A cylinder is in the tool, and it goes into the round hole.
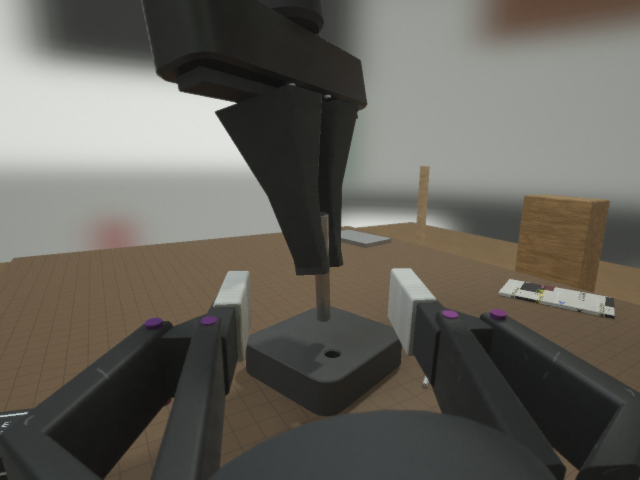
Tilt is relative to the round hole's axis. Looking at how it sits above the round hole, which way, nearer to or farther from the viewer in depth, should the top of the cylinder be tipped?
Away from the viewer

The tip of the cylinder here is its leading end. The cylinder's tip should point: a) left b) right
a

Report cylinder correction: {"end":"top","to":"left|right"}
{"end":"top","to":"right"}

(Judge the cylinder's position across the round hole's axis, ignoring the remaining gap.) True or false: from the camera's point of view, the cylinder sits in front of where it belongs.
False

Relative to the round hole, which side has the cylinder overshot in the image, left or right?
Left
